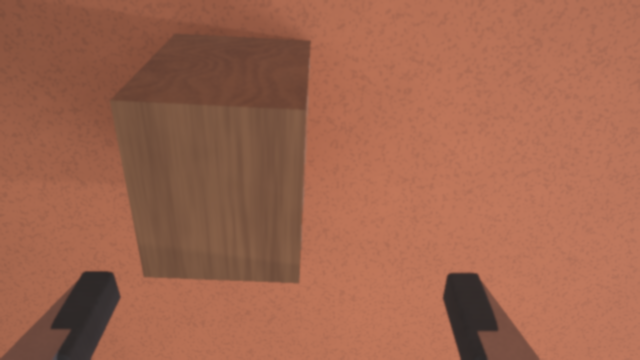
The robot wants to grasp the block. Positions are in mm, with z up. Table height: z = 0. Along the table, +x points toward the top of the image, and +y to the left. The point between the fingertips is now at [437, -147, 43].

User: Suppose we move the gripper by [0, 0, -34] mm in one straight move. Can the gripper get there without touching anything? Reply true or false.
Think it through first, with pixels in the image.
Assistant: Path of the gripper's tip: [281, 285] to [288, 209]
Height above the table: 43 mm to 9 mm
Nothing is in the way.
Answer: true

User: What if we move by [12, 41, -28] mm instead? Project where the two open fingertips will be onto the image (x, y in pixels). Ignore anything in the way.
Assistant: [4, 187] and [290, 188]
